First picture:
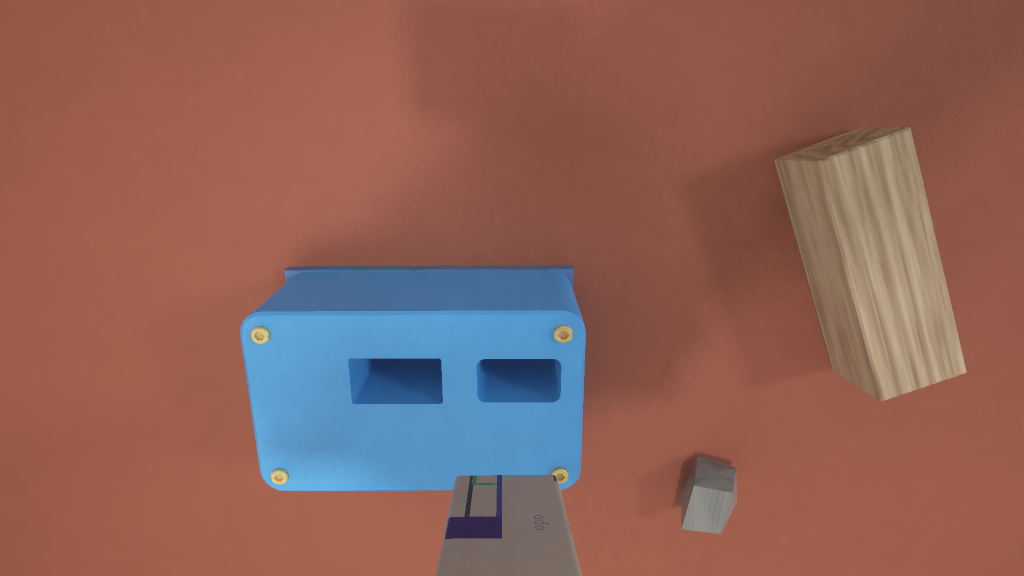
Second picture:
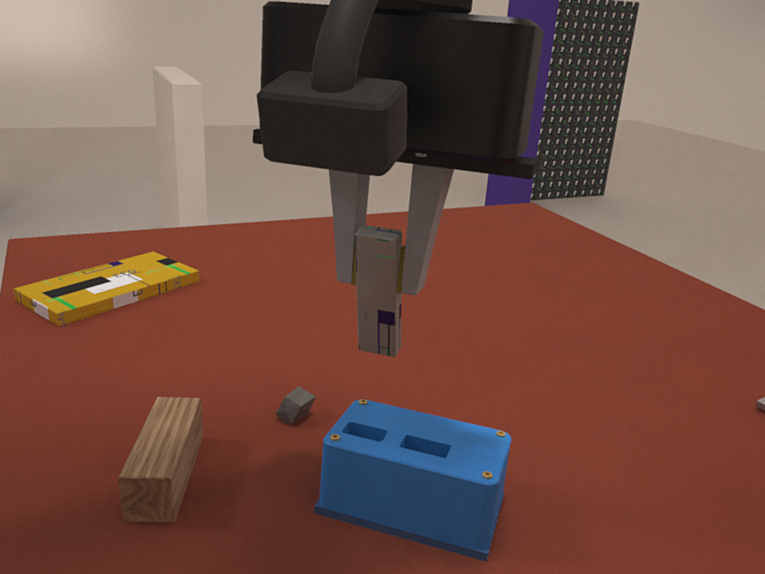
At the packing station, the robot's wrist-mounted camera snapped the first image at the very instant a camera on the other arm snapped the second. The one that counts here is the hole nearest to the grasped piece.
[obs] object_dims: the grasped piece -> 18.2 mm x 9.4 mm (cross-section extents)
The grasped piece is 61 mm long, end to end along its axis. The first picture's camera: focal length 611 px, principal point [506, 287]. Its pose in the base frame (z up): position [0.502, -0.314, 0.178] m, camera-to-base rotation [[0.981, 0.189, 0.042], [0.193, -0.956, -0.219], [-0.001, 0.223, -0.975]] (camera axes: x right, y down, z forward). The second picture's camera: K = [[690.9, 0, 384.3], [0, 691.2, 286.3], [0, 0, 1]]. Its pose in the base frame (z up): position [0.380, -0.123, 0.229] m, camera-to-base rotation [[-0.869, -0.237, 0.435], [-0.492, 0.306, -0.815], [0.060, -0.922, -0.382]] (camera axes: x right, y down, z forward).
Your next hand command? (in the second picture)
Swing the grasped piece's back end 5° right and 14° away from the camera, pivoting on its tip. Move the grasped piece 3 mm left and 1 mm towards the camera. Then push it straight in.
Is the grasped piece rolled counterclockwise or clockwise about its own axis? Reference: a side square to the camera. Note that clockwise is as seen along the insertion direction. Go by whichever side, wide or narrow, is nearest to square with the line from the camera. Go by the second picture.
clockwise
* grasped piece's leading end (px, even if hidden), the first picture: [506, 499]
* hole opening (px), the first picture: [518, 381]
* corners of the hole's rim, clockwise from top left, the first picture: [476, 359], [561, 358], [560, 402], [477, 402]
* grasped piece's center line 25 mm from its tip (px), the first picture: [507, 571]
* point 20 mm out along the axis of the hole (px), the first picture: [520, 422]
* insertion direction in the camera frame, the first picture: [0.00, -0.30, 0.95]
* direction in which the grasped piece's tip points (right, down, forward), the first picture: [-0.01, -0.05, 1.00]
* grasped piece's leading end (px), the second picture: [379, 348]
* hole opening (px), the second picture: [365, 431]
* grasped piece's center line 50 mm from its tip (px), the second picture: [378, 254]
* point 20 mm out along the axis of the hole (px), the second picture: [368, 394]
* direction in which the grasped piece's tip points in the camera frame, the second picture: [0.01, 0.85, 0.53]
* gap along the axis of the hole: 43 mm
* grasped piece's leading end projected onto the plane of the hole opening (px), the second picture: [372, 431]
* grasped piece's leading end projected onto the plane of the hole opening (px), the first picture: [506, 388]
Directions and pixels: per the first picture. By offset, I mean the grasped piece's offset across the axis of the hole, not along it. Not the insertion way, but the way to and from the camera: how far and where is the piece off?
2 mm too far from the camera
